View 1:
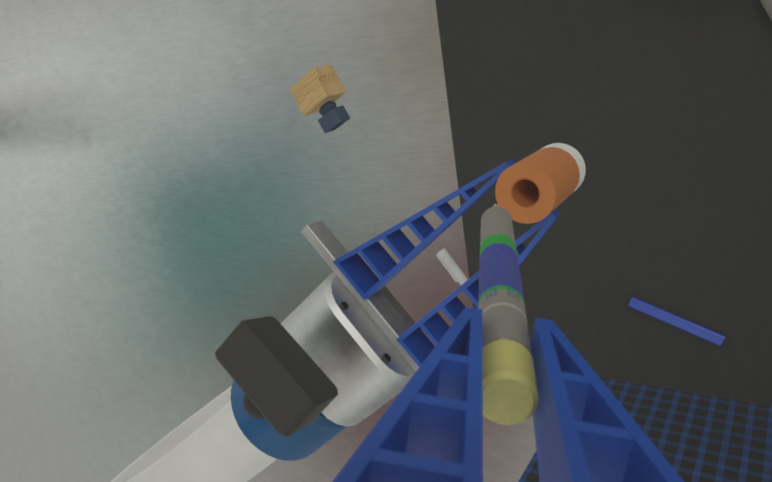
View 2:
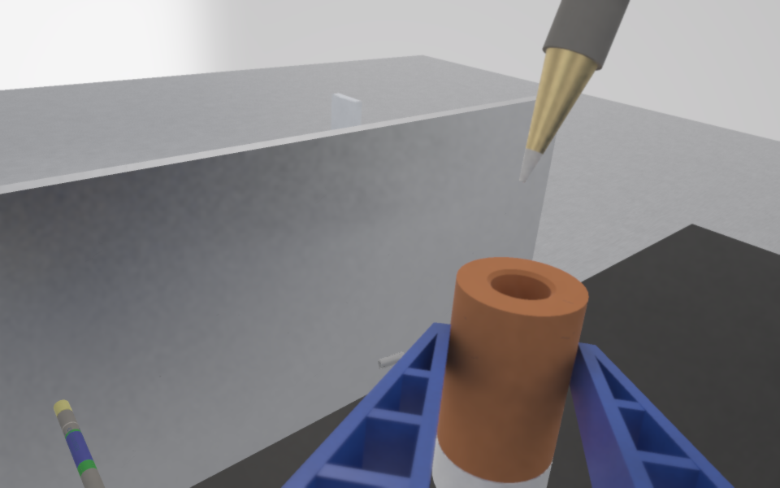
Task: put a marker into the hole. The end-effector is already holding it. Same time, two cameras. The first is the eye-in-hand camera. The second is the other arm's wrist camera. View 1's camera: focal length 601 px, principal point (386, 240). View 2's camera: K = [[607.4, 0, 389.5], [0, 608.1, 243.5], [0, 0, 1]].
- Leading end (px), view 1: (495, 205)
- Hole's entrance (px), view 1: (524, 193)
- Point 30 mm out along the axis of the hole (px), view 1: (499, 212)
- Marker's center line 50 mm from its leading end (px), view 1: (497, 243)
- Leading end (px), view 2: (521, 181)
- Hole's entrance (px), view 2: (521, 283)
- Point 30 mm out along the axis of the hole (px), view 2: (546, 136)
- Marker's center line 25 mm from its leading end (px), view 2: (575, 50)
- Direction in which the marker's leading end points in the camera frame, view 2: [-0.35, 0.93, 0.13]
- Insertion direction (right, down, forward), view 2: [-0.07, 0.92, 0.39]
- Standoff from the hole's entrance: 22 mm
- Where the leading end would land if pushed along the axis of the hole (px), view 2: (504, 288)
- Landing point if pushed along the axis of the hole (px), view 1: (514, 192)
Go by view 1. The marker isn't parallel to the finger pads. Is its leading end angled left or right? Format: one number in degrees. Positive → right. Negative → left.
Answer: 0
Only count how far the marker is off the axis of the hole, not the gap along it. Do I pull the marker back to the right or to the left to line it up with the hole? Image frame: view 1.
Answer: right
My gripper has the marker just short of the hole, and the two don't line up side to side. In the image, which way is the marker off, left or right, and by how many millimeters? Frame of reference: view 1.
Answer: Left, 5 mm
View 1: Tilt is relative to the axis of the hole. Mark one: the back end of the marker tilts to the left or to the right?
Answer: right
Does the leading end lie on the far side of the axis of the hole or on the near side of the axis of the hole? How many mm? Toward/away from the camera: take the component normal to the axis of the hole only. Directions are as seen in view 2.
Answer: Near side, 3 mm
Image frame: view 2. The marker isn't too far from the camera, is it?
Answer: No, it isn't.
